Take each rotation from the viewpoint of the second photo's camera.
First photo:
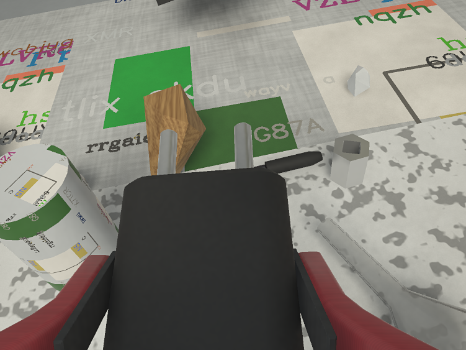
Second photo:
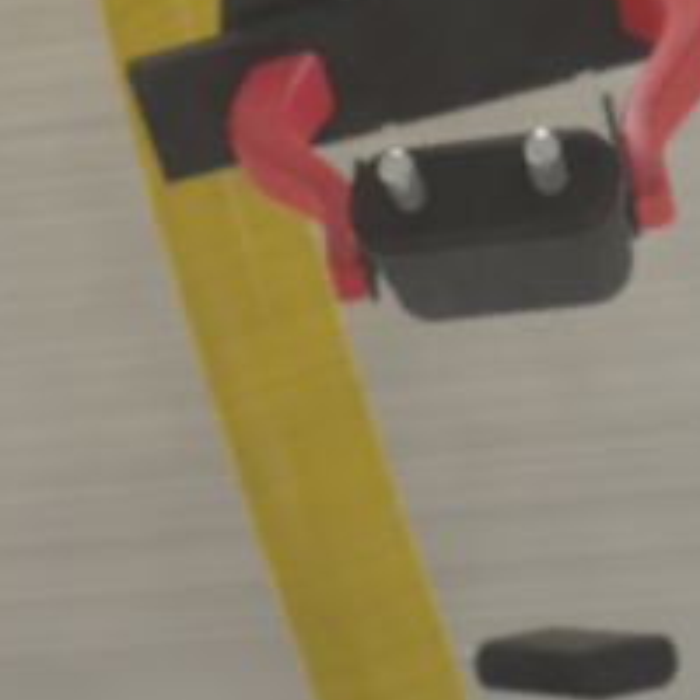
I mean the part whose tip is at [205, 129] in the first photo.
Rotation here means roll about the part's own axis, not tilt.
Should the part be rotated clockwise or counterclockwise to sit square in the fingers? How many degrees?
counterclockwise, 7.7°
